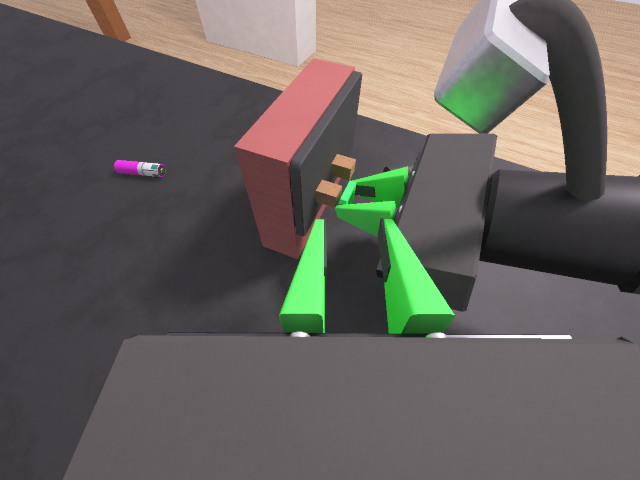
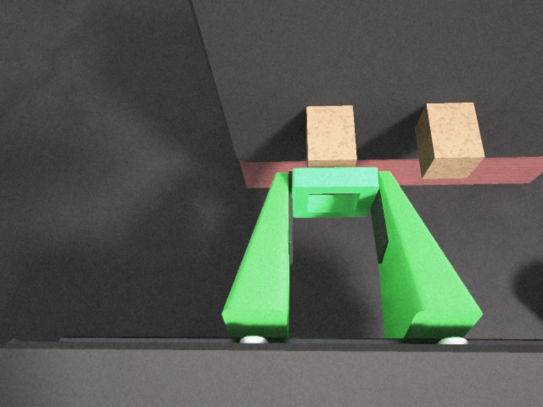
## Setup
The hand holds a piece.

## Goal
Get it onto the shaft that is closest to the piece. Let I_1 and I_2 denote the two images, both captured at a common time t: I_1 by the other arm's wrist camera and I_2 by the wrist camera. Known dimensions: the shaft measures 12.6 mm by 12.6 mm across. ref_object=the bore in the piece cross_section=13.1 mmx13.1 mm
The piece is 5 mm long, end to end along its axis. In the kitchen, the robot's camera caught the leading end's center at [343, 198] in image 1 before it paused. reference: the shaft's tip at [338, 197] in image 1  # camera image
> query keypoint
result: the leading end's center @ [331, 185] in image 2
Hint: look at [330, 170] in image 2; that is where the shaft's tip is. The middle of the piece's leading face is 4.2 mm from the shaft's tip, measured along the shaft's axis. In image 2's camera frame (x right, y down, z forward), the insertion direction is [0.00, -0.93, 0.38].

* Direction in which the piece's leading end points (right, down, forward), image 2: [0.01, -0.92, 0.38]
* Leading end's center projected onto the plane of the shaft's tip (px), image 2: [331, 171]
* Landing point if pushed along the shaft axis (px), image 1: [338, 197]
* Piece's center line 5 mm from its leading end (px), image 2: [332, 202]
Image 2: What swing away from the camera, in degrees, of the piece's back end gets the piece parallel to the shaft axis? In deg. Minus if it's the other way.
0
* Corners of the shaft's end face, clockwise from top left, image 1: [342, 185], [341, 197], [335, 208], [336, 197]
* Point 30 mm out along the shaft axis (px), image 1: [376, 209]
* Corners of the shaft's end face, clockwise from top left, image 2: [308, 160], [356, 159], [351, 180], [307, 181]
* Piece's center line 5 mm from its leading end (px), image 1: [350, 200]
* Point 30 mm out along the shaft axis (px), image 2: [336, 280]
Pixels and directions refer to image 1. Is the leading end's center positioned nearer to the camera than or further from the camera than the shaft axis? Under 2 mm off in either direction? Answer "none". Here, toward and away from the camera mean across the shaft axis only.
none
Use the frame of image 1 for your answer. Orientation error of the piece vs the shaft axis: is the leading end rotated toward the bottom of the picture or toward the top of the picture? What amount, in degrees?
0°
